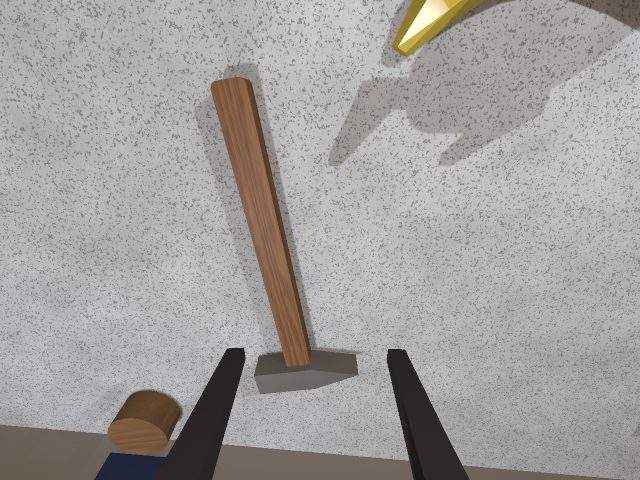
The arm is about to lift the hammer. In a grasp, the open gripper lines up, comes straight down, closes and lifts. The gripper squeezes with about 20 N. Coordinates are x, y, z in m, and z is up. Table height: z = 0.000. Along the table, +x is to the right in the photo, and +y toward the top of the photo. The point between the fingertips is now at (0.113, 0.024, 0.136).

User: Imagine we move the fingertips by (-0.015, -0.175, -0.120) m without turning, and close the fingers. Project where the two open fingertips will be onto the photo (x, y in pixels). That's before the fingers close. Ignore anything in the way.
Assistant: (275, 390) and (334, 391)

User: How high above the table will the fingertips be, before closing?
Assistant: 0.016 m

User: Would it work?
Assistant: No.

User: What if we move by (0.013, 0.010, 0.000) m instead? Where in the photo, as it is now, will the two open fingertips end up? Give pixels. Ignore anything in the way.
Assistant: (274, 335) and (422, 336)

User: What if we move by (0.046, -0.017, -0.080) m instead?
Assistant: (340, 283) and (428, 284)

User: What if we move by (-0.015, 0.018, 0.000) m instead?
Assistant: (203, 320) and (354, 321)

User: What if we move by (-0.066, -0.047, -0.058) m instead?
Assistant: (175, 338) and (265, 338)

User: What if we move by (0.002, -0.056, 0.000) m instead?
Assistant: (261, 435) and (381, 437)

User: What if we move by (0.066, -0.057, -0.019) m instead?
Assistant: (379, 403) and (488, 404)

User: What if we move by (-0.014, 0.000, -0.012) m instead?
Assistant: (221, 333) and (352, 334)

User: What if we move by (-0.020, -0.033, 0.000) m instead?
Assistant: (210, 403) and (338, 405)
